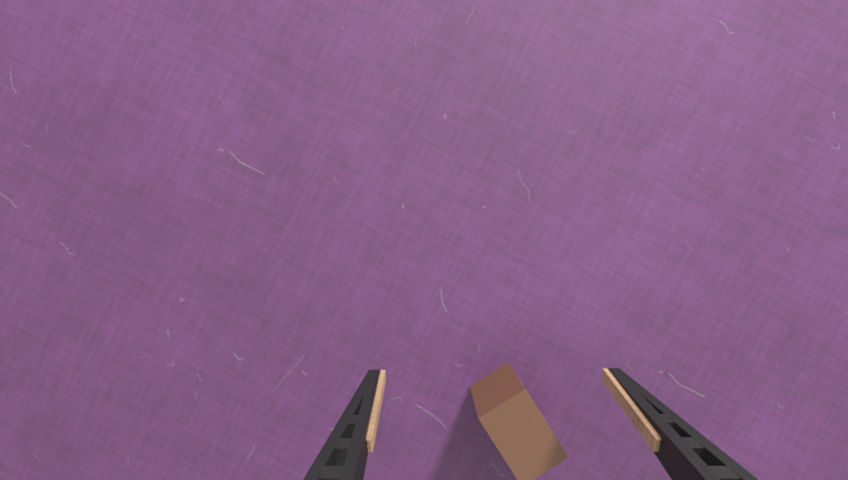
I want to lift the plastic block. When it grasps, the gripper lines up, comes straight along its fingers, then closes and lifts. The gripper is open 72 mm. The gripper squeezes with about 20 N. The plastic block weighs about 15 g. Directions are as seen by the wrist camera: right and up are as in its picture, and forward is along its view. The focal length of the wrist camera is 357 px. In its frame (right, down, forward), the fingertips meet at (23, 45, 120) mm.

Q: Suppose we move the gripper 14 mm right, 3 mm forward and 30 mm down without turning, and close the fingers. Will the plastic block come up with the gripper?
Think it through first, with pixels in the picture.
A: Open fingertips: (425, 457) and (636, 457)
Their height above the table: 37 mm
Way in: clear.
Between the pads: nothing. They close 8 mm short of it.
Answer: No

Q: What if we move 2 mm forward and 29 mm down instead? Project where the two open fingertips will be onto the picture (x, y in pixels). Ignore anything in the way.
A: (386, 458) and (599, 458)

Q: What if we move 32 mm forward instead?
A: (393, 346) and (564, 345)
